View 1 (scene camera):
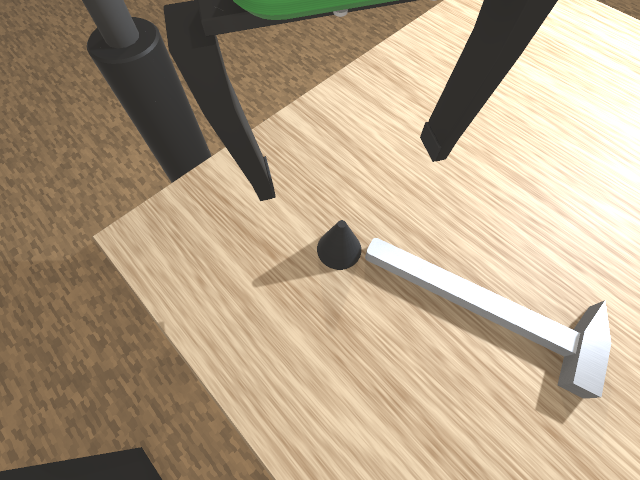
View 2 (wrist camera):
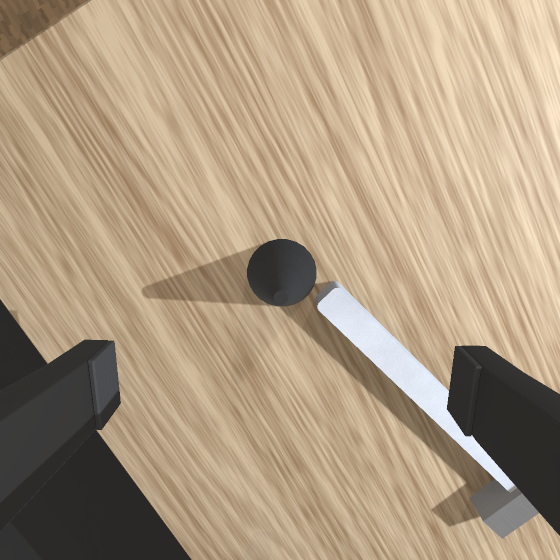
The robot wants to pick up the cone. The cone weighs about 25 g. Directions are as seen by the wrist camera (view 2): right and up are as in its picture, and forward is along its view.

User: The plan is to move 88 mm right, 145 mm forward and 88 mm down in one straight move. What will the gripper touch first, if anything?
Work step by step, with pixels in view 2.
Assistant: Path of the gripper's tip: [283, 375] to [413, 455]
Height above the table: 126 mm to 7 mm
After 179 mm, a finger hits the hammer at [489, 468].
Answer: The hammer

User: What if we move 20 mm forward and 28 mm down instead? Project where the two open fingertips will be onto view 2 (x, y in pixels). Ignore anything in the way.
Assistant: [140, 437] and [426, 442]

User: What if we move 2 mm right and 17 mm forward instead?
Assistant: [143, 361] and [435, 365]
